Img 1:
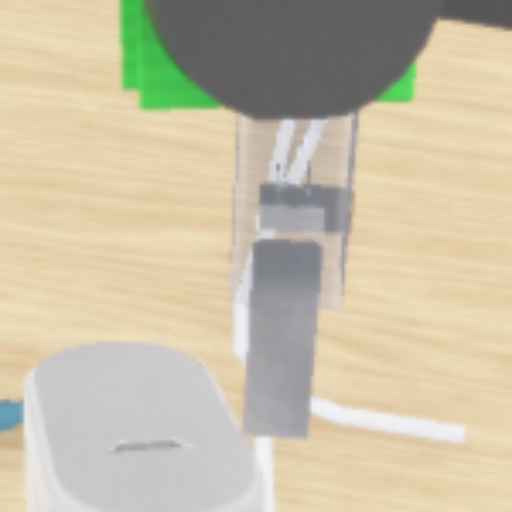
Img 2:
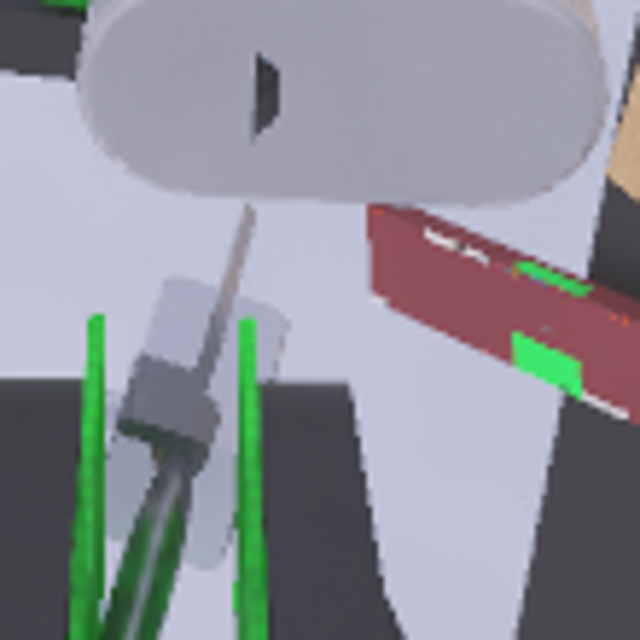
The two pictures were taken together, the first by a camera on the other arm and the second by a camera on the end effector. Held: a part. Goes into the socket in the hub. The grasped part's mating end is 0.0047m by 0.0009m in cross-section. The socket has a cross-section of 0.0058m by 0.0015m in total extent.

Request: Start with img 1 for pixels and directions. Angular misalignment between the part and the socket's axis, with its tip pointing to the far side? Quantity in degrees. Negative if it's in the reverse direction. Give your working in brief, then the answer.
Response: Tip at (274, 434)
20 mm back along its center line: (292, 177)
If it were straight, that would be at (284, 165)
The difference has a component of 9.5 px to the near side
At about 4.12 px/mm, that's 9.5 / 4.12 = 2.3 mm
Its tail end leans asin(2.3 / 20) = 7° that way, so its tip points to the far side
So: 7

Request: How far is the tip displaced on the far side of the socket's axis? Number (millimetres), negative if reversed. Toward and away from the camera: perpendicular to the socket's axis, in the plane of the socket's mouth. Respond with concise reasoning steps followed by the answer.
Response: Img 1: tip at (274, 434), socket at (147, 444)
Img 2: tip at (243, 233), socket at (266, 96)
Let g be the gap along the axis, d the offset away from img 1's camera, and s the offset to the right in img 1
s ≈ 9.1 mm
In img 1 it looks 0.7 mm out along the axis: 0.9 g + 0.44 d - 0.02 s = 0.7
In img 2 it looks -1.0 mm across the axis (right is positive): 0.98 d - 0.19 s = -1.0
Solving: g = 0.6 mm, d = 0.7 mm
So: 0.7

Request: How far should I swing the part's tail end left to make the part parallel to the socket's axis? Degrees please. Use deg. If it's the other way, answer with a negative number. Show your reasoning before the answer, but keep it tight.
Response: Tip at (274, 434)
20 mm back along its center line: (292, 177)
If it were straight, that would be at (284, 165)
The difference has a component of 7.0 px right
At about 15.06 px/mm, that's 7.0 / 15.06 = 0.5 mm
Its tail end leans asin(0.5 / 20) = 1° that way, so its tip points left
So: 1

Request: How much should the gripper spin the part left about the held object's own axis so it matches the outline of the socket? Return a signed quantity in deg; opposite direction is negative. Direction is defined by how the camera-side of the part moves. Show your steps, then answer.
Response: Across its tip, its midline runs from (243, 432) to (305, 436)
Matched to the socket, that would run from (244, 436) to (304, 432)
So it's rolled about 15° left
So: -15

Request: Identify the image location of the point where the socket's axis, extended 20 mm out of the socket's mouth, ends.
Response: (148, 176)

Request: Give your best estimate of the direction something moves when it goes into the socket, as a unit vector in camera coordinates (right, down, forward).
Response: [0.00, 0.94, 0.34]

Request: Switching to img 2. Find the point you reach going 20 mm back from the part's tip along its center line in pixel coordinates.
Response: (188, 428)

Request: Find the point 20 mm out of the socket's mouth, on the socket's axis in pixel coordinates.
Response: (257, 280)

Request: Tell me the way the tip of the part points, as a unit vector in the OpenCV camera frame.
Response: [0.17, -0.33, 0.93]

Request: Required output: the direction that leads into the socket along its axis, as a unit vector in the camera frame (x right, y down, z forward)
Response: [0.06, -0.34, 0.94]

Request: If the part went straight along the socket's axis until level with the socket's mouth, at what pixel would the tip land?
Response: (244, 227)

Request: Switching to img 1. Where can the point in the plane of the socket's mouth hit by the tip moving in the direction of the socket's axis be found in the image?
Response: (274, 442)

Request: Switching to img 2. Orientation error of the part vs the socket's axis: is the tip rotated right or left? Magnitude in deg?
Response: 7 degrees right

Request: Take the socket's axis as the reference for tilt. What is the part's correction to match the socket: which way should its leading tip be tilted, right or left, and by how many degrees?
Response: Left, 7 degrees

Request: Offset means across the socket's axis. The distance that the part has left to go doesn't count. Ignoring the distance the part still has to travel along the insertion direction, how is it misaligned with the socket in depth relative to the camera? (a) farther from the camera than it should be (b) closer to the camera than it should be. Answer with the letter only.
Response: a

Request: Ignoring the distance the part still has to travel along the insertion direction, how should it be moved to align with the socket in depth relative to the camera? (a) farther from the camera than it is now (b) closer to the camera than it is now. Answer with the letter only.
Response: b
